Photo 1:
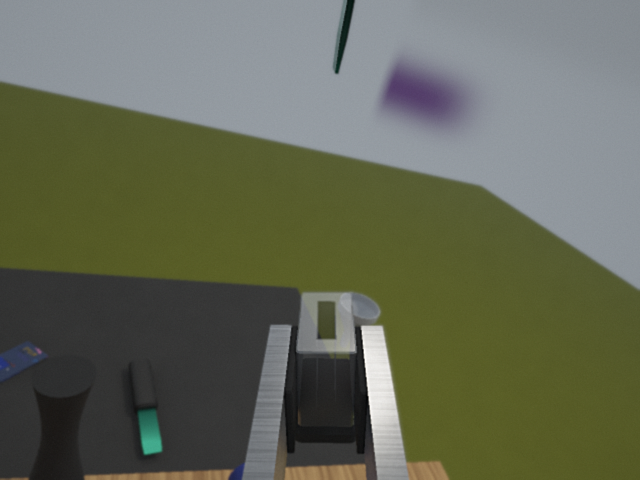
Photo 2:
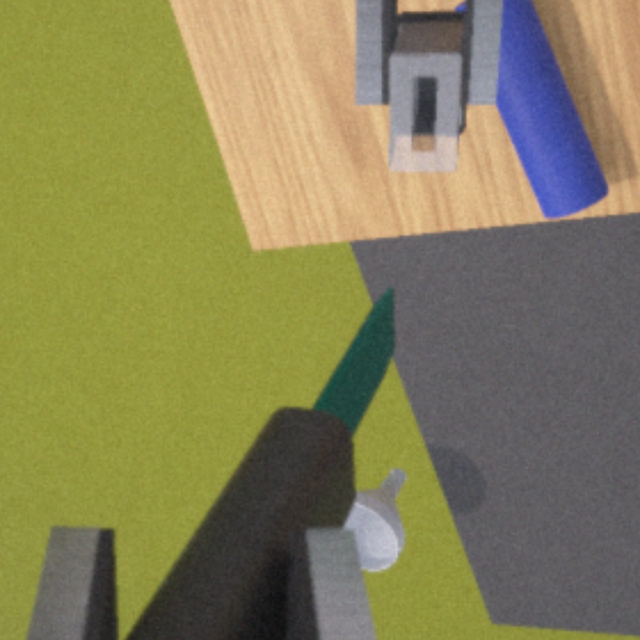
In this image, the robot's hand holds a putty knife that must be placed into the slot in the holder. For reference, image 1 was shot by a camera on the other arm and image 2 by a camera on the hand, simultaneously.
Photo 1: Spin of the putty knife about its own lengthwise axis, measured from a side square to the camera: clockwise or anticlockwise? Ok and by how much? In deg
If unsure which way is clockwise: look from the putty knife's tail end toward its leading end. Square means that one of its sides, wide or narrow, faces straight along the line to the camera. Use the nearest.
4 degrees anticlockwise
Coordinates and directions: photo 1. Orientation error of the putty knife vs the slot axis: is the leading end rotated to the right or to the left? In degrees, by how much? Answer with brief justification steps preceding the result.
Leading end at [335, 71]
10 mm back along its center line: [343, 27]
If it were straight, that would be at [335, 26]
The difference has a component of 7.8 px to the right
At about 4.15 px/mm, that's 7.8 / 4.15 = 1.9 mm
Its tail end leans asin(1.9 / 10) = 11° that way, so its leading end points to the left
=> 11 degrees left
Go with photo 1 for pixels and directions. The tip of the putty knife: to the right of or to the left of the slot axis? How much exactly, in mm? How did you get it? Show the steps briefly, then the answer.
Leading end at [335, 71], slot at [326, 319]
Gap along the axis ≈ 64.3 mm
Pushed straight in, it lands at [332, 288]
Its miss has a component of 5.9 px to the right
Scale that way ≈ 3.35 px/mm
Offset = 5.9 / 3.35 = 1.8 mm
=> 1.8 mm right
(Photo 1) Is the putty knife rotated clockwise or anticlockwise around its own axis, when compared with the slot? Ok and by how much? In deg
2 degrees anticlockwise
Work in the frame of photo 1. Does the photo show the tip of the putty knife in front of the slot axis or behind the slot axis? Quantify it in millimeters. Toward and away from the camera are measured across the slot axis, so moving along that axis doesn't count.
16.1 mm behind
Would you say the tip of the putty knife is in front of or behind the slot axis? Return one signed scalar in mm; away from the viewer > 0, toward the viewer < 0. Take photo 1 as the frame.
16.1
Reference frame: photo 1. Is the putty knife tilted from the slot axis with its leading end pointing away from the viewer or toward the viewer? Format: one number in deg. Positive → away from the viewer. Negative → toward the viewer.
0
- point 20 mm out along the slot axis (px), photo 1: [326, 256]
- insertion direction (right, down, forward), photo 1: [0.00, 0.90, 0.44]
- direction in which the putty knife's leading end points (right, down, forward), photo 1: [-0.19, 0.88, 0.44]
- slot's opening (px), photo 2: [424, 115]
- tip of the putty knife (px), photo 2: [392, 318]
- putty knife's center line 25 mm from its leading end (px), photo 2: [351, 391]
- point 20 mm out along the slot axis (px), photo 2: [419, 147]
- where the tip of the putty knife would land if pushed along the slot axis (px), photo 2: [413, 180]
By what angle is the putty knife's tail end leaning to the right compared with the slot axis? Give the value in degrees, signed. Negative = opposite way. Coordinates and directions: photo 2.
-11
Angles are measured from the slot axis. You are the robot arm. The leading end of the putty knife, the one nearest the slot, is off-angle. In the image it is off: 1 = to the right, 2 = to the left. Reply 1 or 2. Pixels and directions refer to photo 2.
1
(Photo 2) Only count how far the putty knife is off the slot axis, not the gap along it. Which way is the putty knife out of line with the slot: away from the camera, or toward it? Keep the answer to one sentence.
It is out of line away from the camera.
